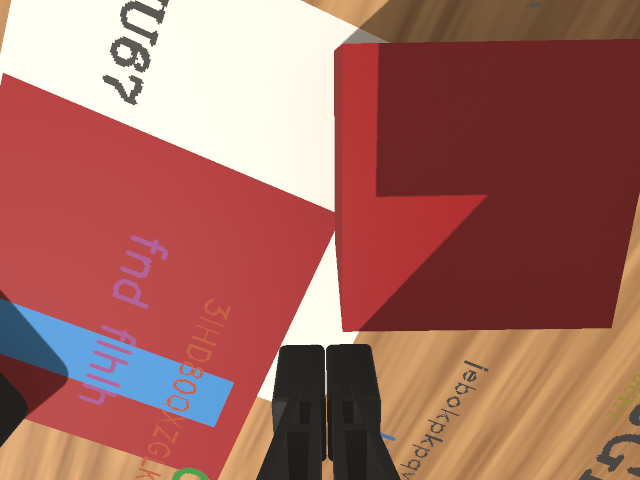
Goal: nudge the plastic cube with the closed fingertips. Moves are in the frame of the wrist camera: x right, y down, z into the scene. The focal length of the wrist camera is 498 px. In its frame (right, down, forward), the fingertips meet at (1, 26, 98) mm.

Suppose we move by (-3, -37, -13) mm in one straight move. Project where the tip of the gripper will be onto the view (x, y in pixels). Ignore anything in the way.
(308, 176)

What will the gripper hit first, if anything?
The plastic cube

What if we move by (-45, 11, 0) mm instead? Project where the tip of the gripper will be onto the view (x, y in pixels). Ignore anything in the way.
(98, 429)
